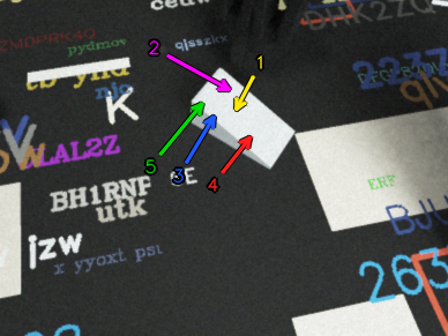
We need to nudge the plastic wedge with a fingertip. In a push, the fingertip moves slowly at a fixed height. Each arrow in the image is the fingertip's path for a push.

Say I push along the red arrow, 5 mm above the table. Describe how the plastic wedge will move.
It slides, and turns counterclockwise by about 30° (seen from above).
